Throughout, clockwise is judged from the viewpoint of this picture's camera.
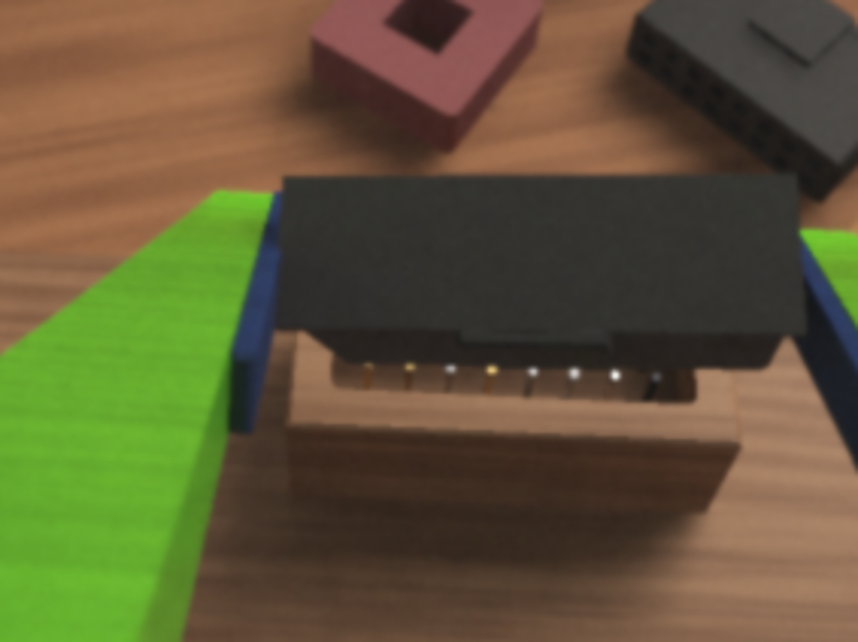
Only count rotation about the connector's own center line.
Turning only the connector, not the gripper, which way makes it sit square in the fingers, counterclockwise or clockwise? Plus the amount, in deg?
2° clockwise
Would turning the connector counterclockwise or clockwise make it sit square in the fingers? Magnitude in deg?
2° clockwise
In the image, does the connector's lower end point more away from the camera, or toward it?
away
